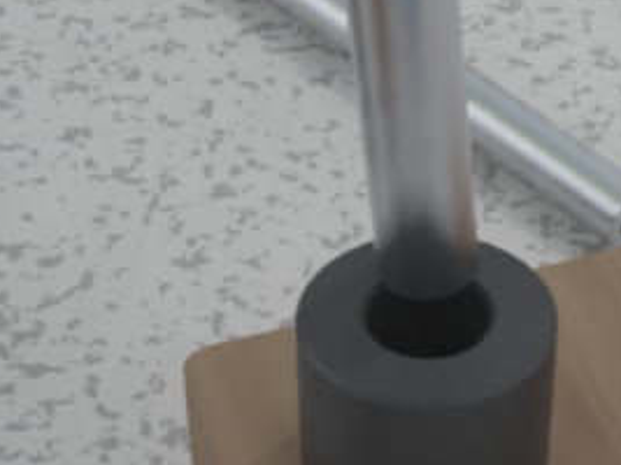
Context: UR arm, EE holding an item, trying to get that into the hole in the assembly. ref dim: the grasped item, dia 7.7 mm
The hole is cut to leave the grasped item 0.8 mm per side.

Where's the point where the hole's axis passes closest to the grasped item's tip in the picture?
(428, 305)
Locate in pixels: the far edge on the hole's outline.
(429, 271)
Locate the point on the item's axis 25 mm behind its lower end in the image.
(403, 5)
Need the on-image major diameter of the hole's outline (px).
125 px
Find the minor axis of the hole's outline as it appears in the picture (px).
83 px
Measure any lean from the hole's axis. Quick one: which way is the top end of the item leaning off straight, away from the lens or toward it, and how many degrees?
Toward the lens, 3.8°
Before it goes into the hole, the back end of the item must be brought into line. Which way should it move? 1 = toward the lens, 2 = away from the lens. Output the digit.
2
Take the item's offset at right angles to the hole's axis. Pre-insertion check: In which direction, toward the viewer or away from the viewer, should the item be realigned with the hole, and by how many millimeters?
Toward the viewer, 4.8 mm
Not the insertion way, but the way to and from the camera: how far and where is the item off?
4.8 mm too far from the camera
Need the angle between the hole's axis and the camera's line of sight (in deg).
47.2°
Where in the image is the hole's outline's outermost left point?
(365, 312)
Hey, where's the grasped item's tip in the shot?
(428, 263)
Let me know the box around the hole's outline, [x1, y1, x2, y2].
[365, 272, 490, 355]
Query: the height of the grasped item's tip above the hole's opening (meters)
0.0008 m
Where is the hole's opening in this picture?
(428, 312)
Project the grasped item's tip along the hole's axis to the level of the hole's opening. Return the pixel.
(428, 270)
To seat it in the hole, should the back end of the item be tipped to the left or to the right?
right
